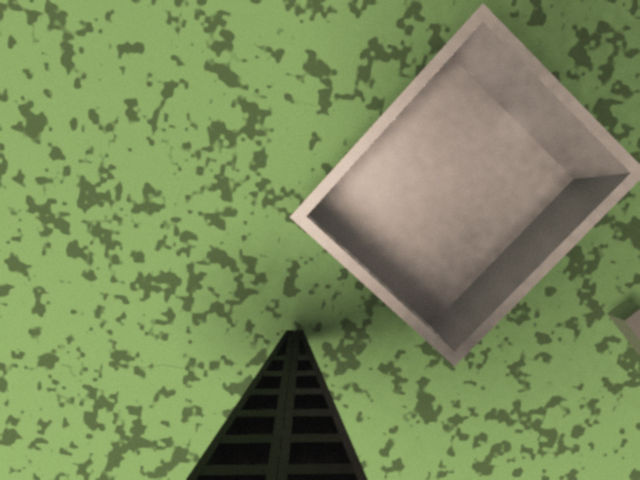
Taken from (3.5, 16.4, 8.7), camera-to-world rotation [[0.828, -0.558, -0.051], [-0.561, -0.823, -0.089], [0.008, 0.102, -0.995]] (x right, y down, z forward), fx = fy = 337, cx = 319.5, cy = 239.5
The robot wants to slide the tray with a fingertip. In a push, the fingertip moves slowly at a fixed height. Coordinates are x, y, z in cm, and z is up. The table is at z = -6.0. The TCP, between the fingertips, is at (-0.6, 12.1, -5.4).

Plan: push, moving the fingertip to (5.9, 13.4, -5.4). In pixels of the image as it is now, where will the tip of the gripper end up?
(404, 231)

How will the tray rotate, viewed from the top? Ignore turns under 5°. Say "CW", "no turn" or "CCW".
no turn

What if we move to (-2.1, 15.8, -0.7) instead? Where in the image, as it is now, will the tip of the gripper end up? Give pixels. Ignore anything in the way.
(169, 332)
